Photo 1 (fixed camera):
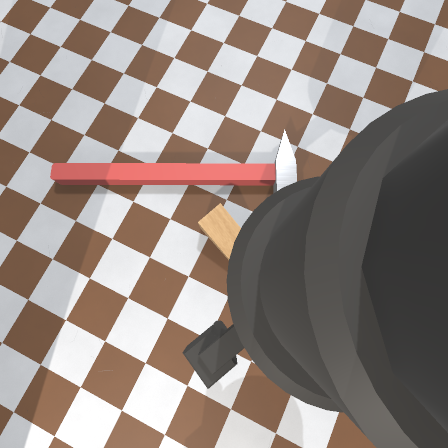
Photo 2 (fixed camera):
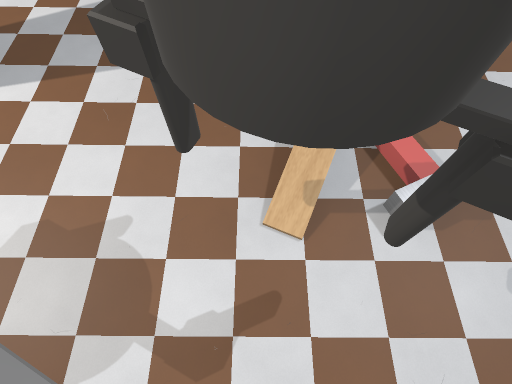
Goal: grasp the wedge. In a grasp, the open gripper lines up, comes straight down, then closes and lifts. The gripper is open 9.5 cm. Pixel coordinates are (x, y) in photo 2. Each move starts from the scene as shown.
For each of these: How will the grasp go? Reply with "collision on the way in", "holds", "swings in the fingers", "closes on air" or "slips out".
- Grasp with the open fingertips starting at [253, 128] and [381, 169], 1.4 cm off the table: holds
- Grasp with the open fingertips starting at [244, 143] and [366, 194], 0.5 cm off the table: holds
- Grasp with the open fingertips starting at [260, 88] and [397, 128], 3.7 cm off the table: closes on air
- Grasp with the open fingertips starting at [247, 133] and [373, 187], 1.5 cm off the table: holds
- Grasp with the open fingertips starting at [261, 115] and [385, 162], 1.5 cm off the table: holds
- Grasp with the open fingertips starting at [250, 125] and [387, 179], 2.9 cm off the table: closes on air
